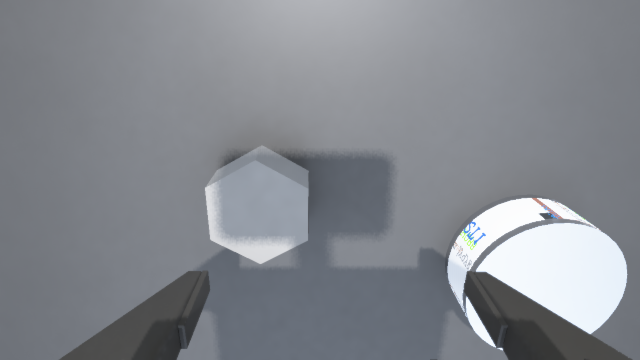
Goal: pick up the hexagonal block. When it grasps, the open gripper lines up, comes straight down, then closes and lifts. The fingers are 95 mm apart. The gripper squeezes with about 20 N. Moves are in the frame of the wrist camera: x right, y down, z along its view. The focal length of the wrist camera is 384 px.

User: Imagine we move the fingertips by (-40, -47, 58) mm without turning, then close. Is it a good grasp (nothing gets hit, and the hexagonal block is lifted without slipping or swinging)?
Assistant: No
